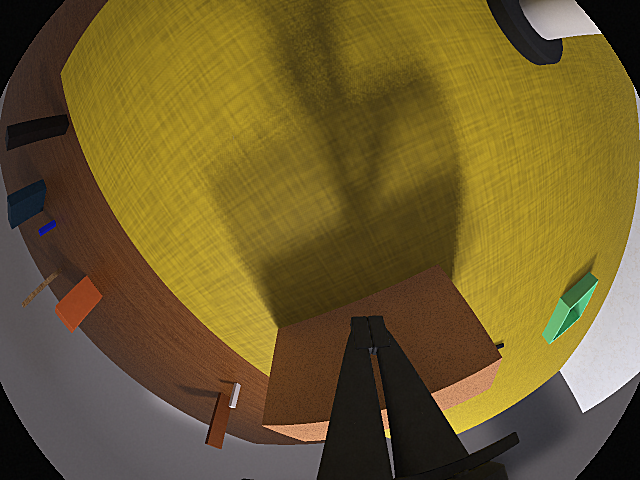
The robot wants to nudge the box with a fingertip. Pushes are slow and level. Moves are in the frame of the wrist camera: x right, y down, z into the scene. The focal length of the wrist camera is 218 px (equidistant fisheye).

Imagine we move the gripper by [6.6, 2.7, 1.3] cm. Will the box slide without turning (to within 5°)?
No.

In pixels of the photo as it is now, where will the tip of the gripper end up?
[447, 339]

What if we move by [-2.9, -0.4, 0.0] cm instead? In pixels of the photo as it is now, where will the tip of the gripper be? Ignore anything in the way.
[313, 313]

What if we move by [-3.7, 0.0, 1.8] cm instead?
[301, 311]

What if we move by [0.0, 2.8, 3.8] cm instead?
[354, 335]

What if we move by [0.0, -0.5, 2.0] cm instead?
[360, 301]
